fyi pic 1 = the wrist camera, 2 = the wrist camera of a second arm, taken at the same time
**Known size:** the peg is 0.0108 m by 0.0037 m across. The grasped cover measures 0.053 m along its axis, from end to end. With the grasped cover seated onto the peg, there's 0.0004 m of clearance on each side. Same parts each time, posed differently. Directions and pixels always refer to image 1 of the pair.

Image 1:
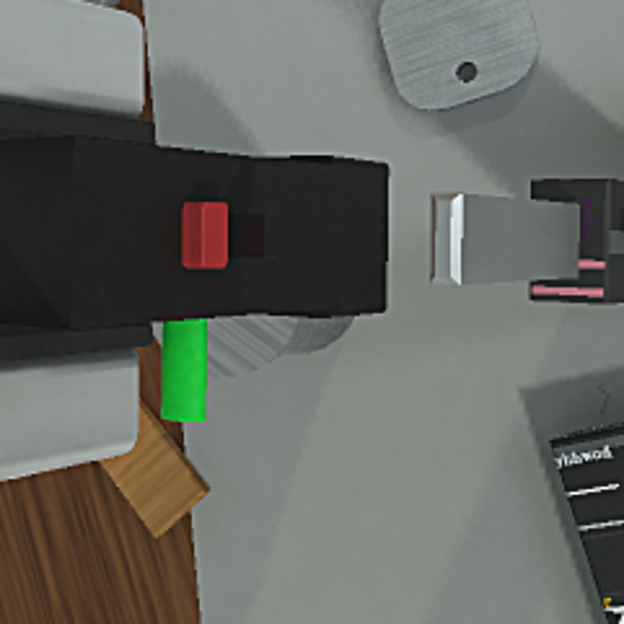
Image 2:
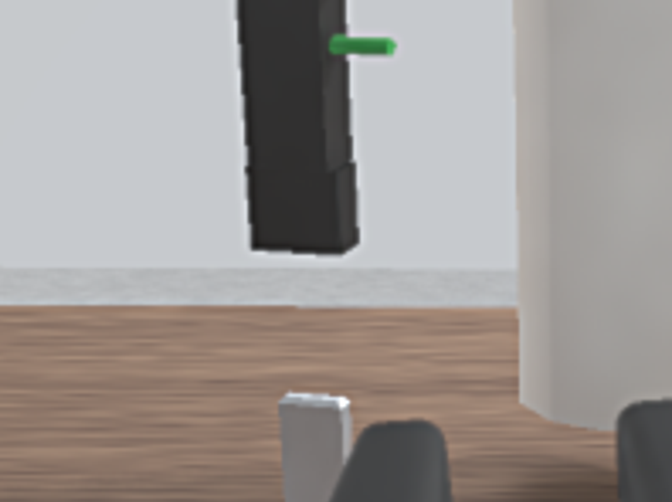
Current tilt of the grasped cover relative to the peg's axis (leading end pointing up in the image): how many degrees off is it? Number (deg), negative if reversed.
0
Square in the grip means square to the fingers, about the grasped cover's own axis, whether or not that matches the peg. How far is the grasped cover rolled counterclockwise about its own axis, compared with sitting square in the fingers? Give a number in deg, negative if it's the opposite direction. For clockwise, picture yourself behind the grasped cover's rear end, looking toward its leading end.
0
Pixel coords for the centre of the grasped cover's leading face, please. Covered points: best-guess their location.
(351, 237)
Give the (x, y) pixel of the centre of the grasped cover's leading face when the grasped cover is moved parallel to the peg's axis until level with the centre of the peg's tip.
(443, 238)
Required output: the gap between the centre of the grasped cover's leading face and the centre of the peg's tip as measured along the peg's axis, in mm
25 mm

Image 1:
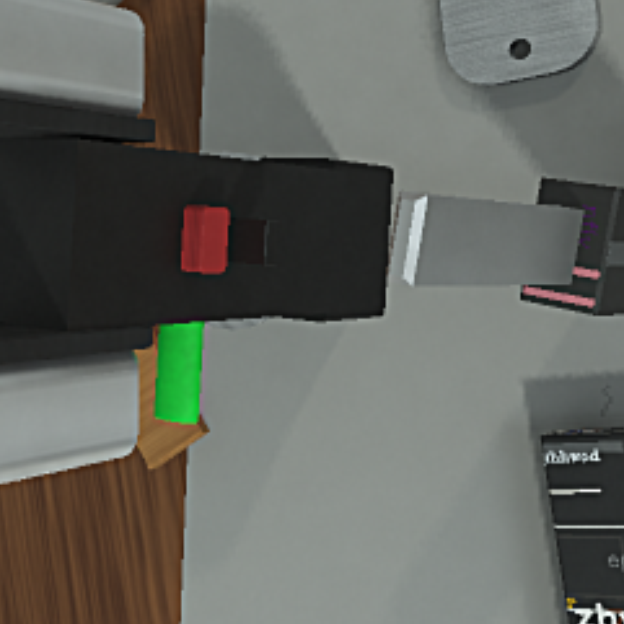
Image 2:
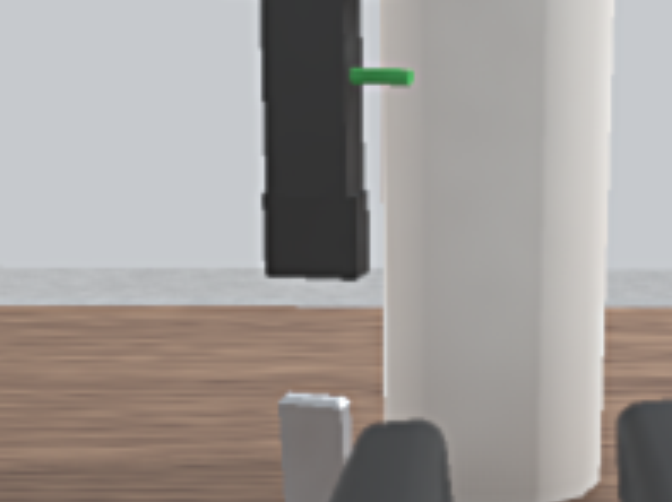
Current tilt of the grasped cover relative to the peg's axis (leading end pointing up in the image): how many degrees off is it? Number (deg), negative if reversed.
0
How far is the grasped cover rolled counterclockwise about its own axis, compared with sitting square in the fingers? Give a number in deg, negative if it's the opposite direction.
-3
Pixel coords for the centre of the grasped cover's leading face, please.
(352, 239)
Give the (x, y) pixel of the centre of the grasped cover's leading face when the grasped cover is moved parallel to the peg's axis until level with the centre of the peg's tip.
(439, 243)
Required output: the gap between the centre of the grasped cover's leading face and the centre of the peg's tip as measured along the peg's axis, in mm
19 mm

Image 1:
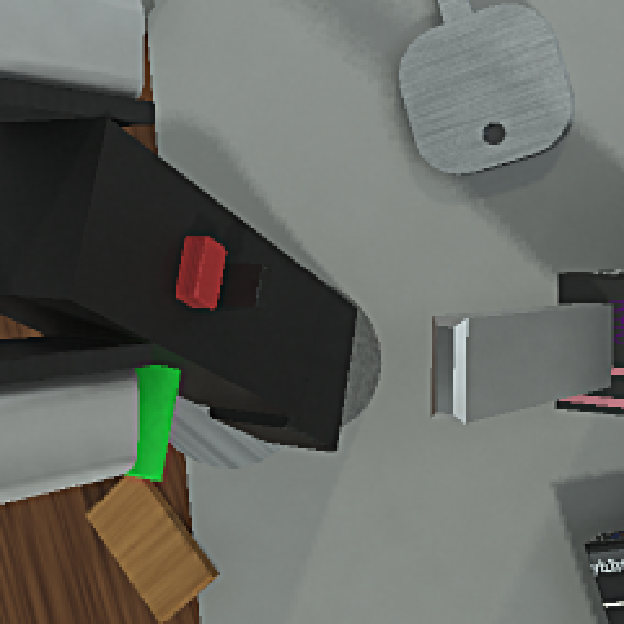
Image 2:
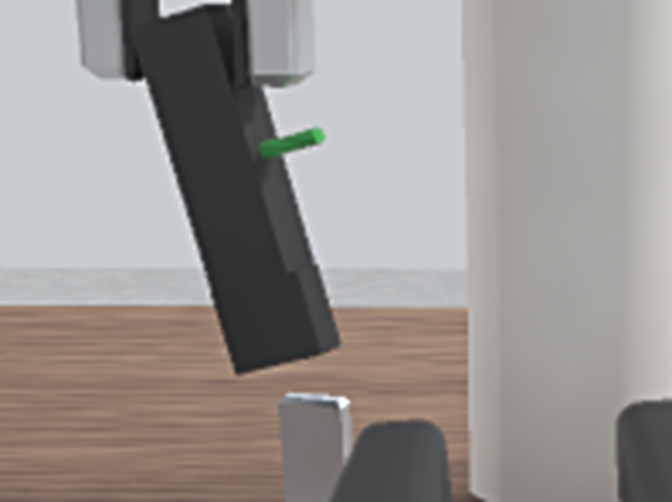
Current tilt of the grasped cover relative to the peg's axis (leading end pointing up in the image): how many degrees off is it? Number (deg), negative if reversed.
-16
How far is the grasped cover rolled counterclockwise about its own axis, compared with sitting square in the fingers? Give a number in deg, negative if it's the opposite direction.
-1
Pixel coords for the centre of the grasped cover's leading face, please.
(311, 374)
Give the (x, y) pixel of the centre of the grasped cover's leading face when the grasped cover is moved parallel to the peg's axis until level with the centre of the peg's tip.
(353, 368)
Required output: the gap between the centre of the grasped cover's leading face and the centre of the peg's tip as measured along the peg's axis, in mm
9 mm

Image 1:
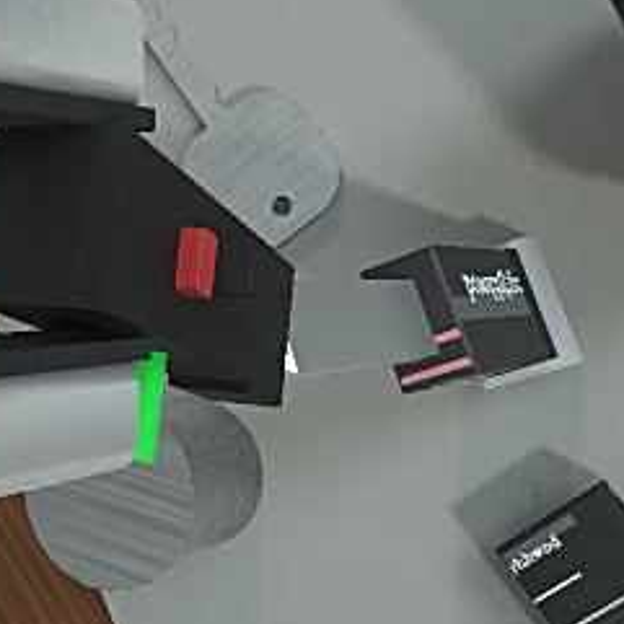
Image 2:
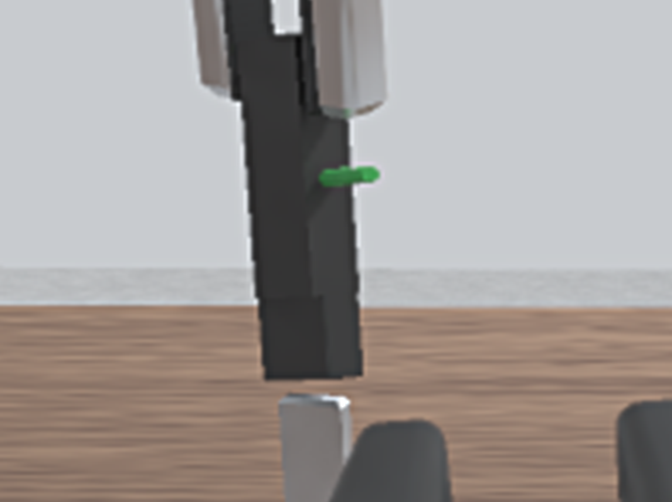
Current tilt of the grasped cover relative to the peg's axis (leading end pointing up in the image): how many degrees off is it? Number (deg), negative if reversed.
-10
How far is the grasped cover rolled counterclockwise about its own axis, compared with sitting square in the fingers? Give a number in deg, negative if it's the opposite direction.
-1
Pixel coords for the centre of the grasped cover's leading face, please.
(251, 333)
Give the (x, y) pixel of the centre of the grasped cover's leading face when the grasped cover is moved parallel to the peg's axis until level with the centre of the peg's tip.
(264, 332)
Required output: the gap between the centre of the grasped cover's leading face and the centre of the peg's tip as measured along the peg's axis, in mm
3 mm
